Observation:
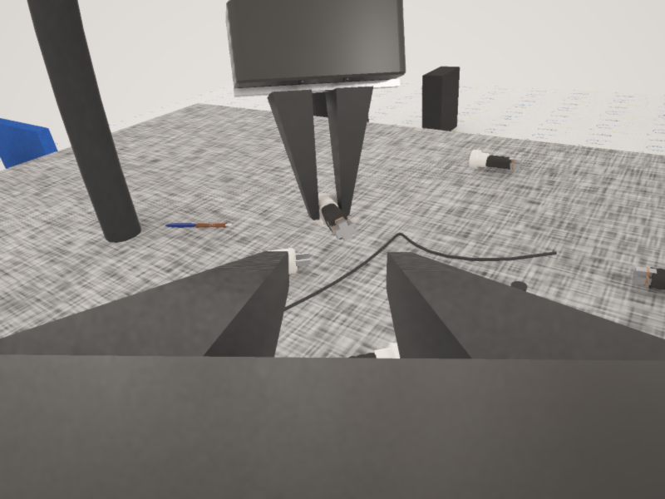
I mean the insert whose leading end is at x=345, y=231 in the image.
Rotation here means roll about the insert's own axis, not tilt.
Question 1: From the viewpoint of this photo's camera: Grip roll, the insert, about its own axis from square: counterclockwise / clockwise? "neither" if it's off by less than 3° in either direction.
Counterclockwise
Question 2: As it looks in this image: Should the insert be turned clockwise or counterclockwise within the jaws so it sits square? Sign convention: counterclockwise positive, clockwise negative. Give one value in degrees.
-18.0
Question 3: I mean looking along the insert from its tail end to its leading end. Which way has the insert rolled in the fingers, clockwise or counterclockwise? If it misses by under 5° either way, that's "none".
Clockwise
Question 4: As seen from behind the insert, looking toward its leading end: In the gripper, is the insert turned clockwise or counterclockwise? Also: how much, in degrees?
18.0° clockwise
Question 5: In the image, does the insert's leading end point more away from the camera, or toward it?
Toward
